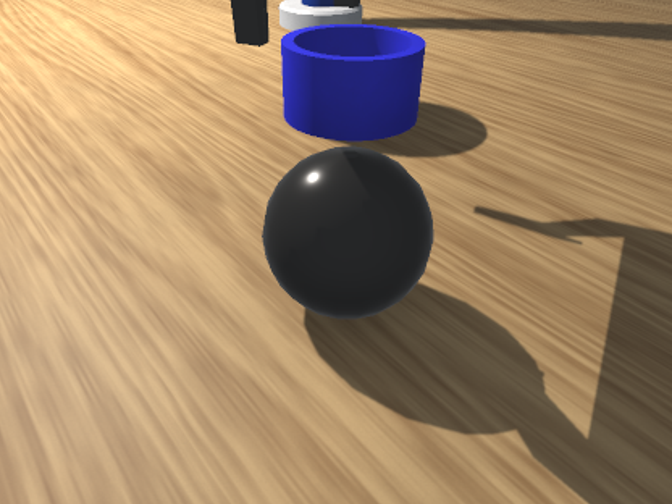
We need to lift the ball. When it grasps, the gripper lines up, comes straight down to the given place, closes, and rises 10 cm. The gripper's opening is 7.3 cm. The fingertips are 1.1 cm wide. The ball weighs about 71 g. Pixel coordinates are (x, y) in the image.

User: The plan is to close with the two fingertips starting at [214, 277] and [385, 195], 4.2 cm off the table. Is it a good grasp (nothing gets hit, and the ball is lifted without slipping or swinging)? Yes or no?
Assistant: No
